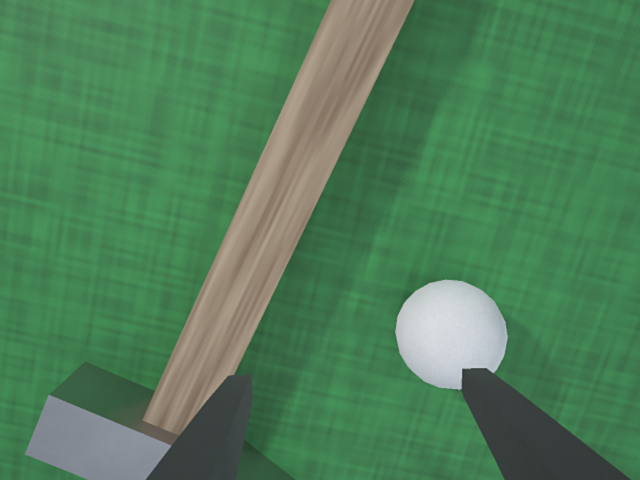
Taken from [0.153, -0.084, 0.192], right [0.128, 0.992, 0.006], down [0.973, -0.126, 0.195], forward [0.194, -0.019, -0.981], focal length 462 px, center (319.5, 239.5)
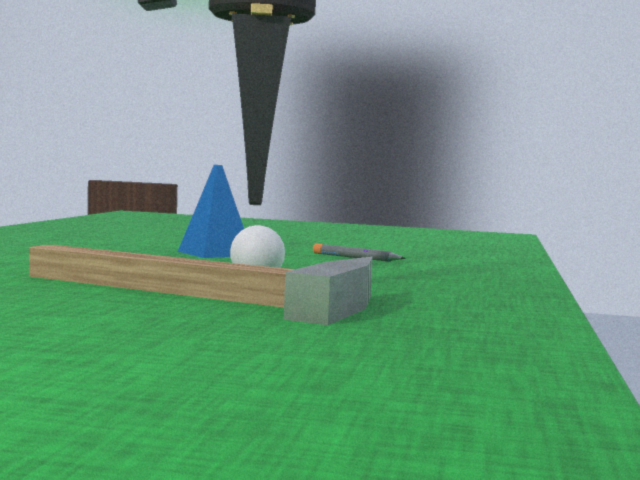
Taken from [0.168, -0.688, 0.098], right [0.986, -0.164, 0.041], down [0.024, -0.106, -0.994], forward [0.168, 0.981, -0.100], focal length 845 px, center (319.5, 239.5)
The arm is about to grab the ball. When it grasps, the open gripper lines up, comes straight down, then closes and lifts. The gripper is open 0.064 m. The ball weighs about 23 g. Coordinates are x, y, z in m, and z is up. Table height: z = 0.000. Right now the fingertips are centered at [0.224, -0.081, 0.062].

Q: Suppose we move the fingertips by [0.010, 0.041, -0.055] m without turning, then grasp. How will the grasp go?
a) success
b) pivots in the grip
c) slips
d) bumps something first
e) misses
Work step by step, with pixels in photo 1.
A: Open fingertips: [368, 330] and [519, 326]
Their height above the table: 0.007 m
Way in: clear.
The fingers overlap it by 0.035 m from their tips.
Width at the pads: 0.041 m
Once gripped, the pads press on it head-on.
Weight: about 23 g
Center of mass: [449, 333], 0.003 m horizontally from the middle of where it's gripped
The pads can hold that.
Answer: a
